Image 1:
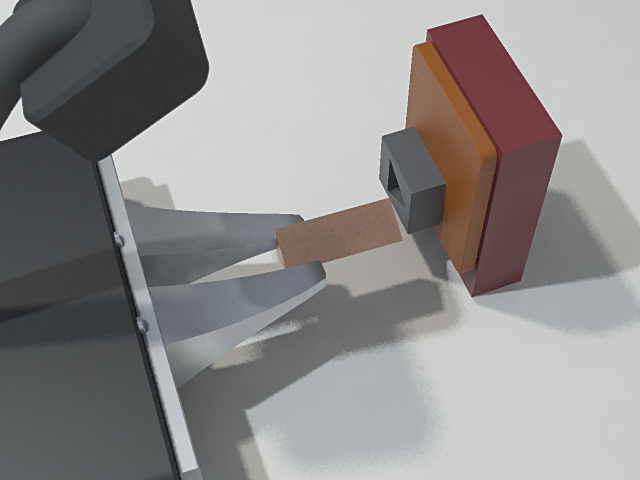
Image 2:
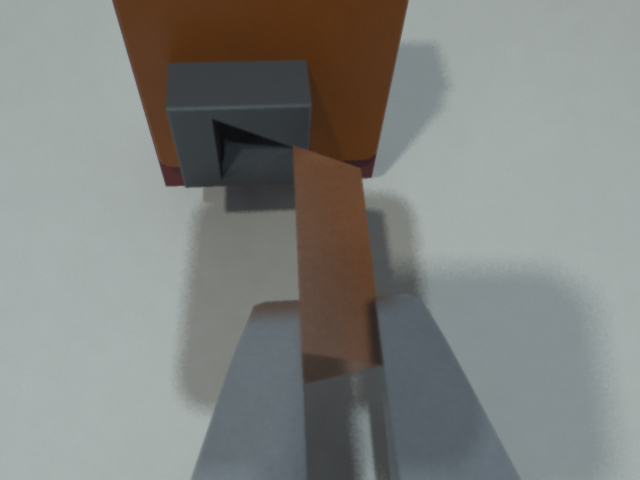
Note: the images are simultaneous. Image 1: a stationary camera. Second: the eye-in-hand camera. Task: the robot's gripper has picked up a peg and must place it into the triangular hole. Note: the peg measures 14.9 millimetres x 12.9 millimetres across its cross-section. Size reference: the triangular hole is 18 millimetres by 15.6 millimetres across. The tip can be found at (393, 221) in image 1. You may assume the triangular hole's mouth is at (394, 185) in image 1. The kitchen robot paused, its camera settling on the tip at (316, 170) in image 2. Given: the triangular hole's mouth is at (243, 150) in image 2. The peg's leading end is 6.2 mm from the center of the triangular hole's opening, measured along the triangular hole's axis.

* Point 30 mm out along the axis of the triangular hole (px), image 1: (311, 211)
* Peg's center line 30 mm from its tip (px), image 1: (307, 245)
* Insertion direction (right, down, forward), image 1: [0.94, -0.29, 0.20]
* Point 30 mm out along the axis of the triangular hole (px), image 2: (248, 285)
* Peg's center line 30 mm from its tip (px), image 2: (326, 312)
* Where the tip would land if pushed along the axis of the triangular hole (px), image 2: (313, 145)
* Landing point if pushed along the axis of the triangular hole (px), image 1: (410, 215)
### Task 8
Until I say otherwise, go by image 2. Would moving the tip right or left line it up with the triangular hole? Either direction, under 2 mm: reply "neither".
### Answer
Left
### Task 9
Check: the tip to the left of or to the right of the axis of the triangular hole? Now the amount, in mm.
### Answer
Right, 13.9 mm
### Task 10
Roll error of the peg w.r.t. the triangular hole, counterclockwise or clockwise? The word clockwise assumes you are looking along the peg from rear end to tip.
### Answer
Counterclockwise
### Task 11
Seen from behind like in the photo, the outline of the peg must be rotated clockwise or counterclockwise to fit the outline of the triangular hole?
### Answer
clockwise
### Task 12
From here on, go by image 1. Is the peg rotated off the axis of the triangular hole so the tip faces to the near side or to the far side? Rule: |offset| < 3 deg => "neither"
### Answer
neither
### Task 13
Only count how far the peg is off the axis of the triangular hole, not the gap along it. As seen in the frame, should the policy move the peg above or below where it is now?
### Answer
Above
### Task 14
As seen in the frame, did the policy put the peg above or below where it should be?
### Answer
Below
